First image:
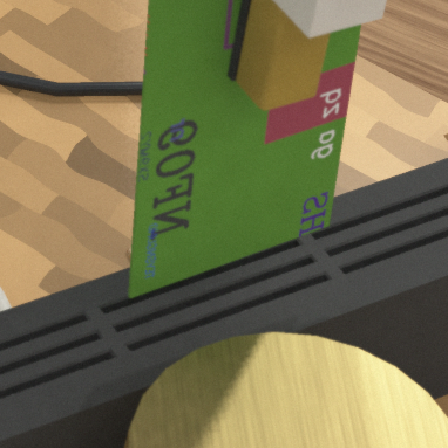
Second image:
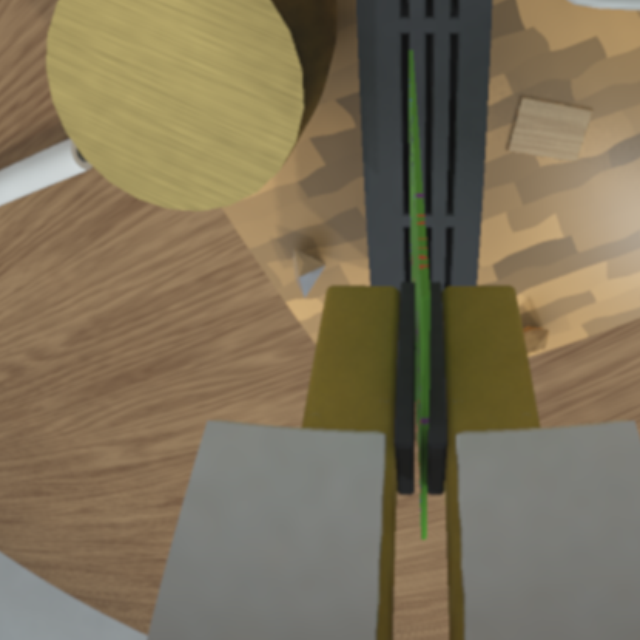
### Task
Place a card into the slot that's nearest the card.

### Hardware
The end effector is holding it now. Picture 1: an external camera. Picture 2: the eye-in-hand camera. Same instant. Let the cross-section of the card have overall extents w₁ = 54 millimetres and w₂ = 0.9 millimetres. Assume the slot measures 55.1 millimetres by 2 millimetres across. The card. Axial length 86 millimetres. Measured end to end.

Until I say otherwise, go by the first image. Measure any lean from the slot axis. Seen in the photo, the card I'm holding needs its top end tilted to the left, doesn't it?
No
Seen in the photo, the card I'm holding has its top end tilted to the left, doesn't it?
Yes
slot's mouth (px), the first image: (230,310)
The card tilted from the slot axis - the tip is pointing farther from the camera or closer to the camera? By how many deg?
0.8° closer
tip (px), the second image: (411,154)
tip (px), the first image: (230,260)
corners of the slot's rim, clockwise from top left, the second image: (400,35), (408,35), (410,214), (403,214)
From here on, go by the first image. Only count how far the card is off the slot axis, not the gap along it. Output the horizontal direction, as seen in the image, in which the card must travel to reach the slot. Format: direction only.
right
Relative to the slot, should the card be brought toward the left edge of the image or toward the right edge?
It should be brought toward the right edge.
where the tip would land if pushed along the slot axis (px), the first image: (223,306)
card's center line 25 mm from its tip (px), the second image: (413,206)
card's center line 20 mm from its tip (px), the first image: (237,197)
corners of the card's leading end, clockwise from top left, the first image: (133,294), (322,225), (324,228), (135,297)
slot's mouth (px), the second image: (405,131)
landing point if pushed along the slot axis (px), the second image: (412,128)
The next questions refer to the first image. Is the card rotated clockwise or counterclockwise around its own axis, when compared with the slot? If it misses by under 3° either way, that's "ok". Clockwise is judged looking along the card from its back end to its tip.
ok
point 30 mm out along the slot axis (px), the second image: (402,186)
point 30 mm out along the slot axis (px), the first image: (245,220)
